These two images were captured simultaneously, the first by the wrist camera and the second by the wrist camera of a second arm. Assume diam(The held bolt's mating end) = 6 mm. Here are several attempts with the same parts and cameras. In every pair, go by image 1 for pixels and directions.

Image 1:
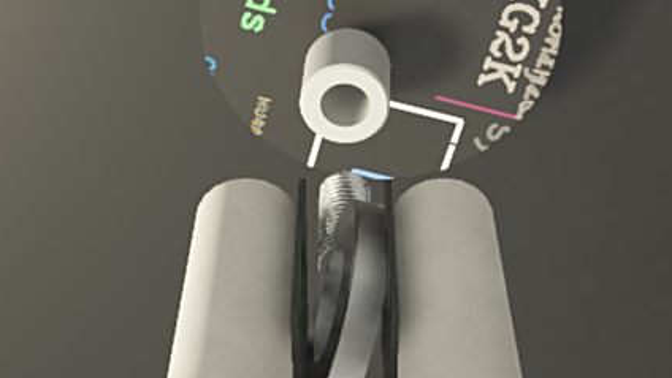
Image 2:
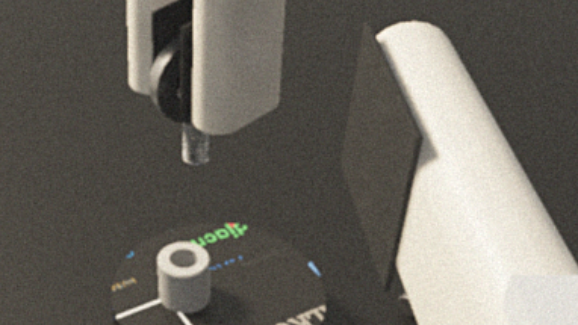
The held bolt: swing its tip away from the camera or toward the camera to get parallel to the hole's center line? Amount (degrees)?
1° toward

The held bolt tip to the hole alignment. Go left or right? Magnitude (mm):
0.8 mm left
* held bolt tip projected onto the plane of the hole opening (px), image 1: [352, 80]
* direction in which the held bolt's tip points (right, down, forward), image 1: [0.00, -0.51, 0.86]

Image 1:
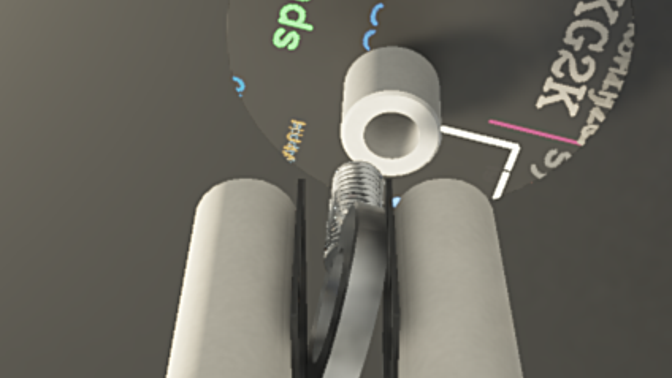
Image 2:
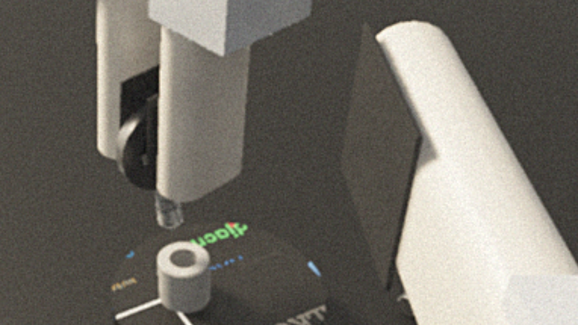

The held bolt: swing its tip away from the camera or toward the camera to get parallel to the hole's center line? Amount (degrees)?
3° away

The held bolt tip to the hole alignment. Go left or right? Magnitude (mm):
3.7 mm right
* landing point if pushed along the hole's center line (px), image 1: [361, 136]
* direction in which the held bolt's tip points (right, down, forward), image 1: [0.07, -0.59, 0.80]

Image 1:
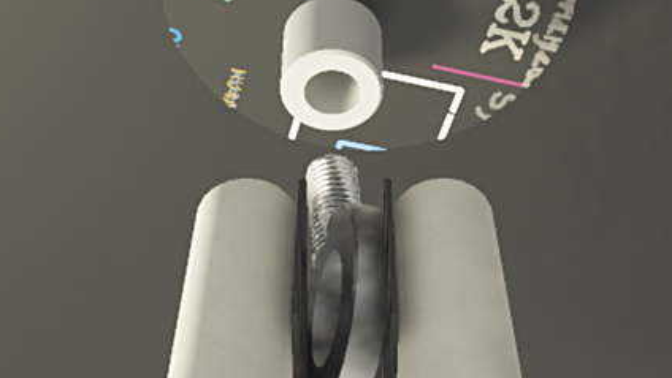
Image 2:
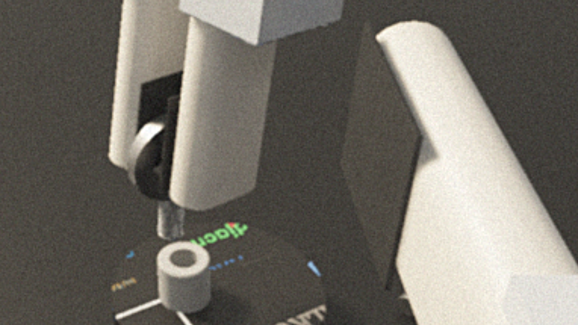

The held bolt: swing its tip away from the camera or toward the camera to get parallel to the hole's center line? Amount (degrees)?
2° toward

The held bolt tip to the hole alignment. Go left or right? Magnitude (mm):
0.1 mm left
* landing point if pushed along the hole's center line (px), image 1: [332, 117]
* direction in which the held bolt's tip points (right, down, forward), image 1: [-0.06, -0.63, 0.77]
